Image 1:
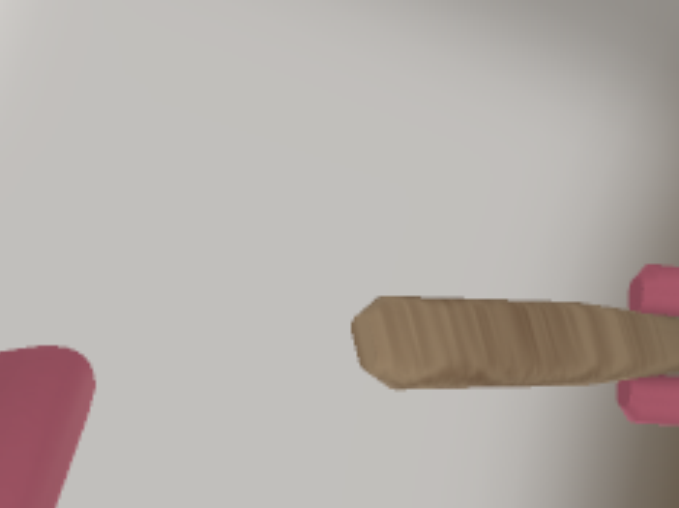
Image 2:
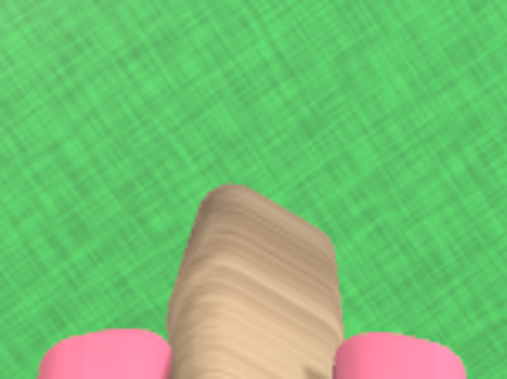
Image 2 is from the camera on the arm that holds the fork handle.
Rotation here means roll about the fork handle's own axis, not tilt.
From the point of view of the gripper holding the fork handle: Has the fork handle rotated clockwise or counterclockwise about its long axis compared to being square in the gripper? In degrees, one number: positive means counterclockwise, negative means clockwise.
-30

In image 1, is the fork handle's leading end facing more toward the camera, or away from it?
toward
